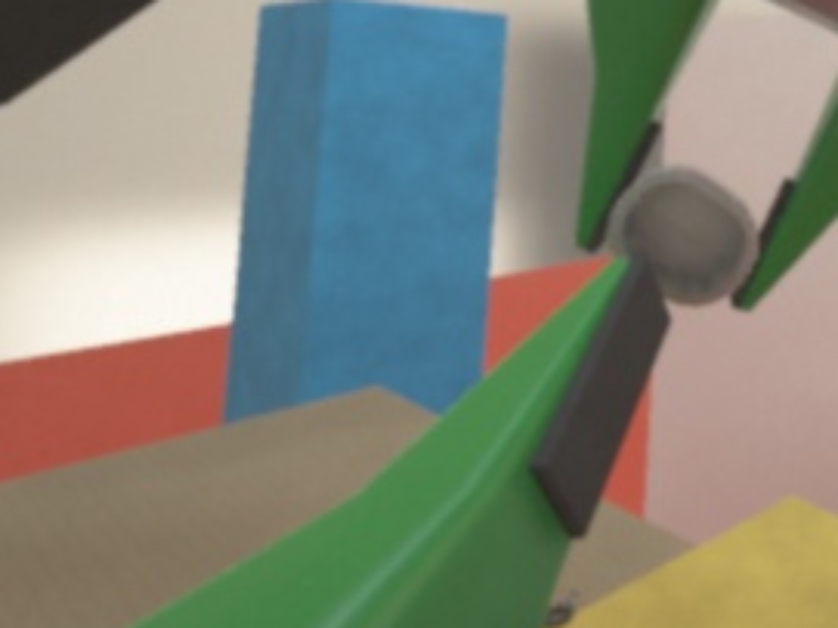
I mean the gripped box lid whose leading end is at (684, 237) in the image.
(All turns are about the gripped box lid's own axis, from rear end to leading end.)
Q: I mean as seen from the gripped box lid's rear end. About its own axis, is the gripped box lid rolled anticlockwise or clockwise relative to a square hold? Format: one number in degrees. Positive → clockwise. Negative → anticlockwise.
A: -12
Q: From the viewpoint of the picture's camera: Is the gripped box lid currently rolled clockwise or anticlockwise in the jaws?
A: clockwise
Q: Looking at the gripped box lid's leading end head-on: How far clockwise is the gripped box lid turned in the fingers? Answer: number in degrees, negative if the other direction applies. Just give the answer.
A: 12
